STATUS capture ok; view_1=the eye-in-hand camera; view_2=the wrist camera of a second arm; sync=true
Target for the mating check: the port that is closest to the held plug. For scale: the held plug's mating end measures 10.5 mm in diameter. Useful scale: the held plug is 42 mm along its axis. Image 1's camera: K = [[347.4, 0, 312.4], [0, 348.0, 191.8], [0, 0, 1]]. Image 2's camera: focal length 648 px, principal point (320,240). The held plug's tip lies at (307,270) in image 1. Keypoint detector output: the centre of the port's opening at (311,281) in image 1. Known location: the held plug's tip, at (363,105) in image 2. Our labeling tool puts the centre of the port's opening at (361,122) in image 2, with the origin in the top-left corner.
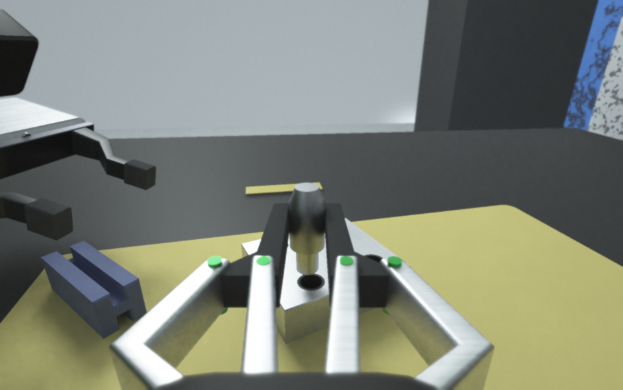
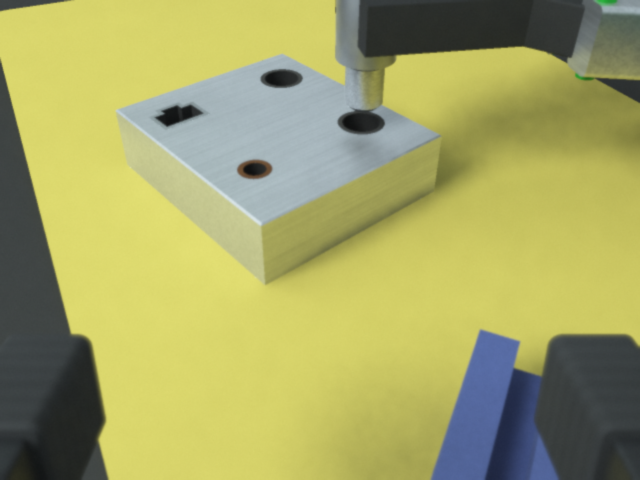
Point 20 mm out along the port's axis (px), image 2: (364,54)
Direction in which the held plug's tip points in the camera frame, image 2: [0.00, 0.77, 0.64]
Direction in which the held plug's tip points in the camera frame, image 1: [0.00, 0.92, 0.38]
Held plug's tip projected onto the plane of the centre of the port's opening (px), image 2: (362,125)
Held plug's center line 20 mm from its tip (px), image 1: (307,233)
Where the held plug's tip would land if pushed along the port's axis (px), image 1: (307,281)
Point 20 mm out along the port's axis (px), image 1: (310,245)
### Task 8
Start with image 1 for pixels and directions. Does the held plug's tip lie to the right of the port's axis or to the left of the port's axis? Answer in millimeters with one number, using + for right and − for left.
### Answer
-1.7
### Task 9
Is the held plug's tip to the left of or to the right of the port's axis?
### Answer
Left
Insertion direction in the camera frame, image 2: [0.00, 0.77, 0.64]
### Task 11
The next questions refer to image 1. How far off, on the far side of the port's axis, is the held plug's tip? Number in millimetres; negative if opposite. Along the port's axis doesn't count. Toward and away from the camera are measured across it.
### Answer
0.1
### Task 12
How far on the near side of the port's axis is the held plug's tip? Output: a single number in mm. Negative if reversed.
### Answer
-0.1
